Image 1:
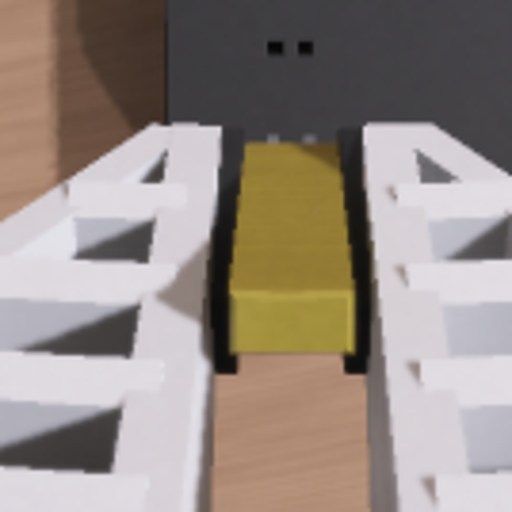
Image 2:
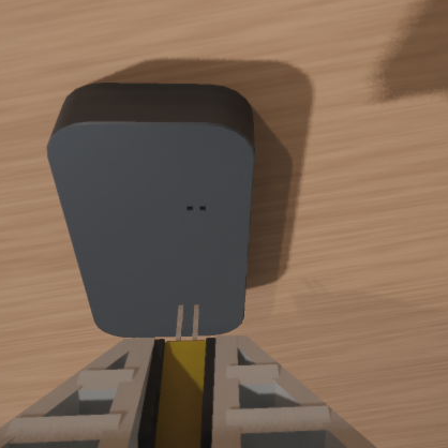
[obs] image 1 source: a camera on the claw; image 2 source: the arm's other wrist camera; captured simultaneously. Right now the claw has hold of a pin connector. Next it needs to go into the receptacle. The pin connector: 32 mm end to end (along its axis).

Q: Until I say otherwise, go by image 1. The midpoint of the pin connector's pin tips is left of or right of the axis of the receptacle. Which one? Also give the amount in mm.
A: Right, 0.1 mm
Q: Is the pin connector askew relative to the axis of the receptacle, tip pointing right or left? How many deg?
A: 0°
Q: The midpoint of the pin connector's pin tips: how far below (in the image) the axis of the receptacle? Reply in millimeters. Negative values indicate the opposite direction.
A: +2.0
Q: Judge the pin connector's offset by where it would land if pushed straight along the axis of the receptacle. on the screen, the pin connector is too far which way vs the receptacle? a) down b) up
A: a
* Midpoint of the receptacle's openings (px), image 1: (290, 48)
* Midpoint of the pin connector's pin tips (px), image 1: (291, 140)
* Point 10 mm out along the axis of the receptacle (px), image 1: (290, 77)
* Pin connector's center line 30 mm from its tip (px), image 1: (291, 306)
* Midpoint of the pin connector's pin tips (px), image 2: (188, 306)
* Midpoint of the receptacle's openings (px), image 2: (196, 208)
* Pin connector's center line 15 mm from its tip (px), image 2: (181, 411)
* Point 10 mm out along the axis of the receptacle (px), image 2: (193, 254)
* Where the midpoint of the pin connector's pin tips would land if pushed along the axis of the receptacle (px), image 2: (196, 202)
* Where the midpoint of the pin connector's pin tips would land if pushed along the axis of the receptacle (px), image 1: (291, 71)
